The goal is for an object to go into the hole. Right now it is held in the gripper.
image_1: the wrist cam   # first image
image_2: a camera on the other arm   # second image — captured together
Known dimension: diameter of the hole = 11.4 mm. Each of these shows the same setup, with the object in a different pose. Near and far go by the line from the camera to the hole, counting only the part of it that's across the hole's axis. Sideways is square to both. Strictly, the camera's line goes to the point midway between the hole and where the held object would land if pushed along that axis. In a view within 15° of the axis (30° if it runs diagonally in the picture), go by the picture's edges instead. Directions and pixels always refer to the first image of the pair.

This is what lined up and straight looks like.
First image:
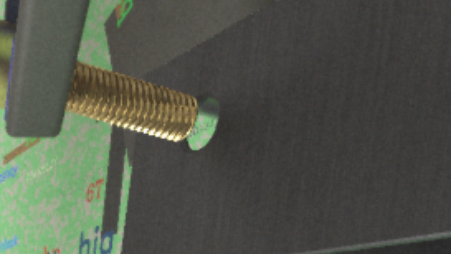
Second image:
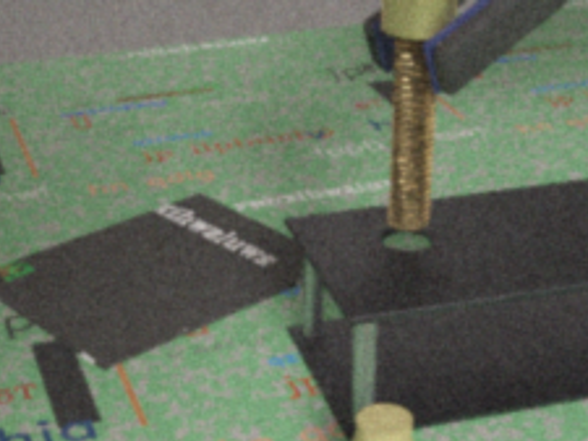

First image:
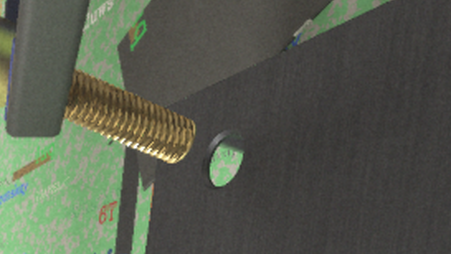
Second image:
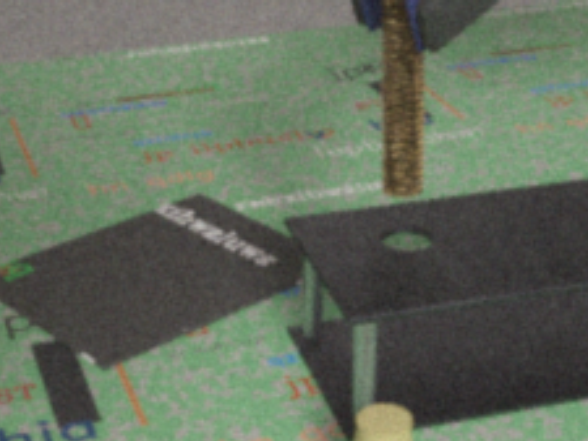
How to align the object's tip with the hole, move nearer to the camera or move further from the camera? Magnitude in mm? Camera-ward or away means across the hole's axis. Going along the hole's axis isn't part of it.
nearer, 1.7 mm
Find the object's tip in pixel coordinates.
(181, 142)
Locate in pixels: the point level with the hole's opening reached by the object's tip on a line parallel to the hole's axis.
(219, 152)

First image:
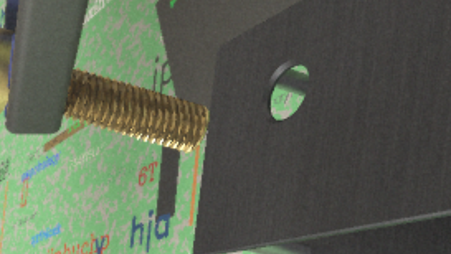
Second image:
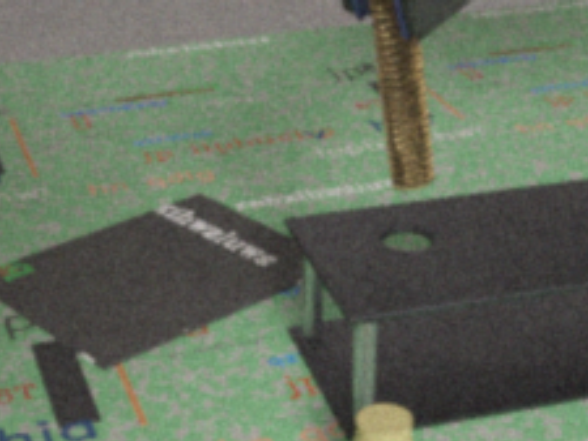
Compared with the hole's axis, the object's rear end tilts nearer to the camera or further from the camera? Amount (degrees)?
further, 9°
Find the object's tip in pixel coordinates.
(197, 130)
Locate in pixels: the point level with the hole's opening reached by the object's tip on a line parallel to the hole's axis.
(264, 148)

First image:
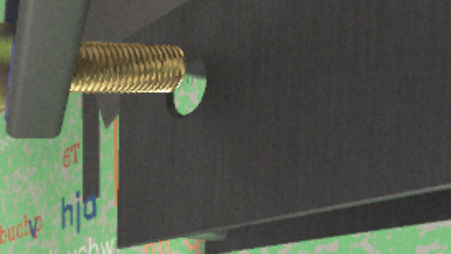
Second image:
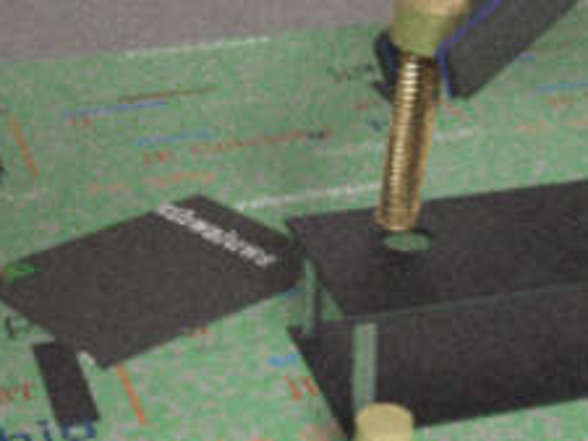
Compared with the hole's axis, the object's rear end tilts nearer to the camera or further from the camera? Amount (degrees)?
nearer, 7°
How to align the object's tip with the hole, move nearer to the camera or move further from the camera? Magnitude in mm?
nearer, 3.2 mm
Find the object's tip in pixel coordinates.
(171, 69)
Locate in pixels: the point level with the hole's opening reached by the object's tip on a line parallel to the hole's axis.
(180, 70)

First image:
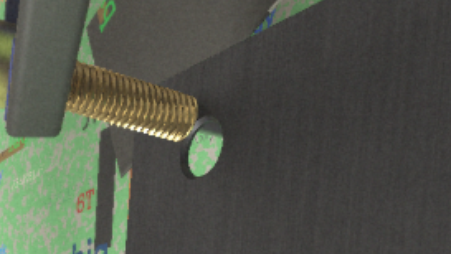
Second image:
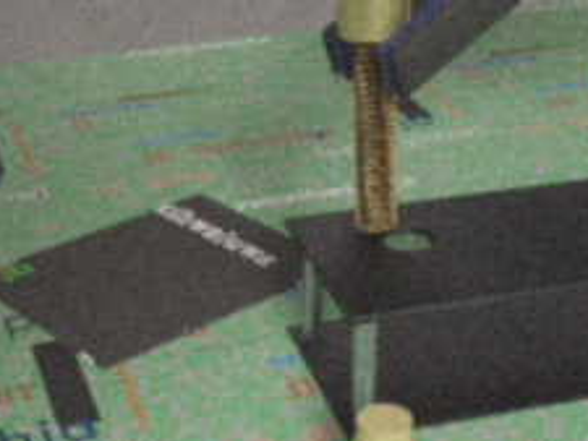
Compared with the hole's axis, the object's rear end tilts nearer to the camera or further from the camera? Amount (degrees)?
further, 3°
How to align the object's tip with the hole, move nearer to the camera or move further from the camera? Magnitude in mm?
nearer, 7.7 mm
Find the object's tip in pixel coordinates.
(184, 119)
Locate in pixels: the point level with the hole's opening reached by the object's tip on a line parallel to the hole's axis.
(186, 119)
